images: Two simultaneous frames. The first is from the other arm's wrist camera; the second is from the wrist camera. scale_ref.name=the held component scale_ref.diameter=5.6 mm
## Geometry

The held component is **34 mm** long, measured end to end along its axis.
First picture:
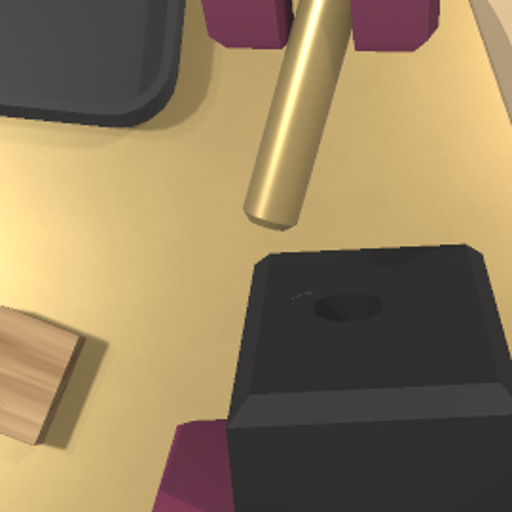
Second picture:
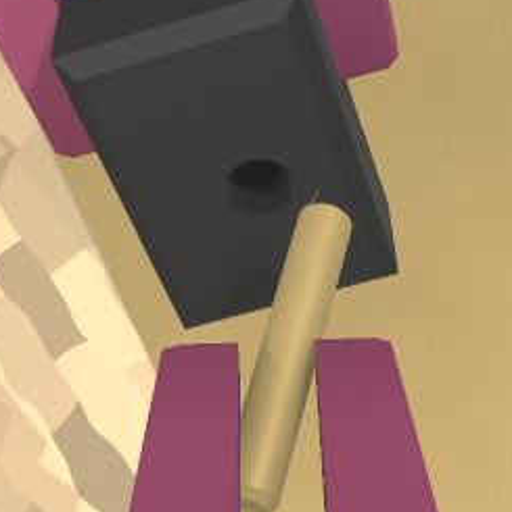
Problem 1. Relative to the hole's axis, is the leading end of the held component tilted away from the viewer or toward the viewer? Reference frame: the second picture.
Toward
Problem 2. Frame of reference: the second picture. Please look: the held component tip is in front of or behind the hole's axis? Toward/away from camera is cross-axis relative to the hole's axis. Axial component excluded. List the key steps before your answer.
The second picture: leading end at (327, 214), hole at (259, 186)
The first picture: leading end at (267, 224), hole at (348, 306)
Let g be the gap along the axis, d the offset away from the second picture's camera, and s the offset to the right in the second picture
s ≈ 7.0 mm
In the second picture it looks 3.1 mm out along the axis: 0.59 g + 0.81 d - 0.03 s = 3.1
In the first picture it looks 8.6 mm out along the axis: 0.92 g + 0.38 d + 0.11 s = 8.6
Solving: g = 9.8 mm, d = -3.0 mm
So: In front
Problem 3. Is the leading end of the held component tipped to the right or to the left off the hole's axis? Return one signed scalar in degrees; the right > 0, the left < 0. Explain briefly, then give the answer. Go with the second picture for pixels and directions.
Leading end at (327, 214)
30 mm back along its center line: (256, 467)
If it were straight, that would be at (346, 422)
The difference has a component of 92.7 px to the left
At about 11.25 px/mm, that's 92.7 / 11.25 = 8.2 mm
Its rear end leans asin(8.2 / 30) = 16° that way, so its leading end points to the right
So: 16
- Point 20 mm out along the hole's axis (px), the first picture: (337, 117)
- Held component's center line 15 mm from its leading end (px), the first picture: (308, 77)
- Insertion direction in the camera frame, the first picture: [0.04, 0.91, 0.42]
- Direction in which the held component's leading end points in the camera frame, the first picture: [-0.28, 0.93, 0.24]
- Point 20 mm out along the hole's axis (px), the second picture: (263, 305)
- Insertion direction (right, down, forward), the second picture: [-0.05, -0.64, 0.76]
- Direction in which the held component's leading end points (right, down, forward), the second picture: [0.22, -0.80, 0.56]
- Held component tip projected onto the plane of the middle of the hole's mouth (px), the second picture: (322, 160)
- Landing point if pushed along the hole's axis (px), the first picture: (275, 314)
